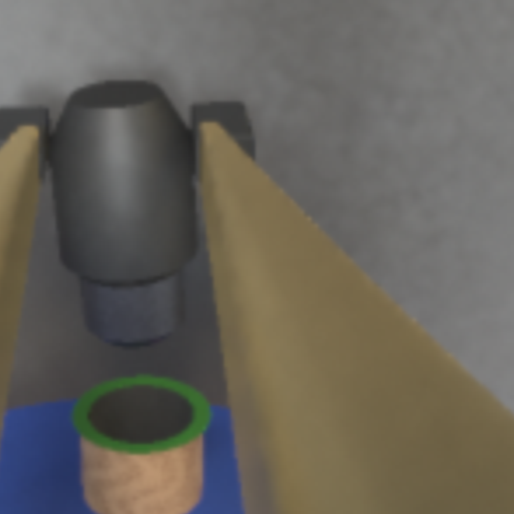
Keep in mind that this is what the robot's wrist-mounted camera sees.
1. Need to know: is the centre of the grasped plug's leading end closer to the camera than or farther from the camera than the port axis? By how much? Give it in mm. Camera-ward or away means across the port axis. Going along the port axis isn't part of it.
farther, 6.9 mm
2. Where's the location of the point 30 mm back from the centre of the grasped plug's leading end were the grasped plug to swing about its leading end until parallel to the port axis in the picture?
(132, 152)
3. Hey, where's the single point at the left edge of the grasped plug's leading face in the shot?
(100, 332)
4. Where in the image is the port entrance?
(141, 413)
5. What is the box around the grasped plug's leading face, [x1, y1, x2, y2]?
[100, 313, 171, 347]
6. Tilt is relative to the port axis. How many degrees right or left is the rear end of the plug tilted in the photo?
3° left.
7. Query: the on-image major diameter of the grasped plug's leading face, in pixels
71 px
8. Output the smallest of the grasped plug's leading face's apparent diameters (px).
34 px
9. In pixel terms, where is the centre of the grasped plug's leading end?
(135, 329)
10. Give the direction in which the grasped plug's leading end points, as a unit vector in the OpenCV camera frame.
[0.08, 0.96, 0.27]
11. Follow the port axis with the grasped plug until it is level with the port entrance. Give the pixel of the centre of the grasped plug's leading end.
(137, 389)
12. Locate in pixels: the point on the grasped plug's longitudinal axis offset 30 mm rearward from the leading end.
(120, 152)
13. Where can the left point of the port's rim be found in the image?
(87, 414)
